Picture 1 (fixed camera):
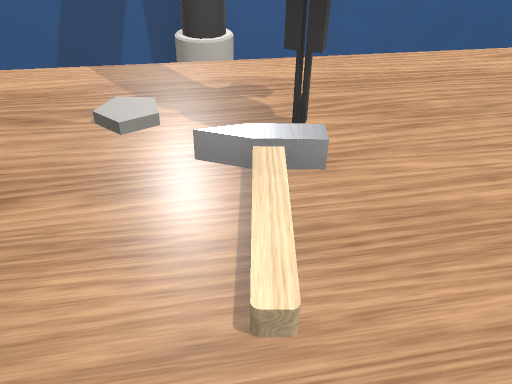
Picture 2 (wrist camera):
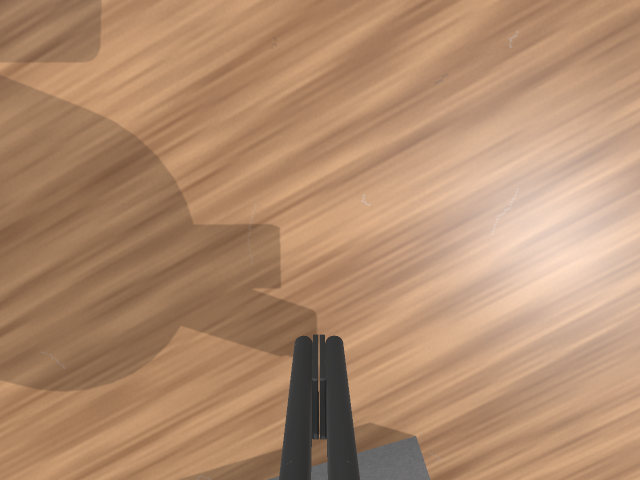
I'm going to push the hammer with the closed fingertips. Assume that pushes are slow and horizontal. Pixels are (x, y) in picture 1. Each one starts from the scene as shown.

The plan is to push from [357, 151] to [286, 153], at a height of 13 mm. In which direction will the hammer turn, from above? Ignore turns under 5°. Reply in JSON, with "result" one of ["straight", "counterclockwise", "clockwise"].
{"result": "straight"}

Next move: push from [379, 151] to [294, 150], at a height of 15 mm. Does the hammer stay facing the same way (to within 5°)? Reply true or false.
true

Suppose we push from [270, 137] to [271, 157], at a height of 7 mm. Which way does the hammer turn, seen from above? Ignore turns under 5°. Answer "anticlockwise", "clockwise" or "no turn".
no turn

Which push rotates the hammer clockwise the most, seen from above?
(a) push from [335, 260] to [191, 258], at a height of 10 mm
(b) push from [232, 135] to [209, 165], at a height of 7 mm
(a)
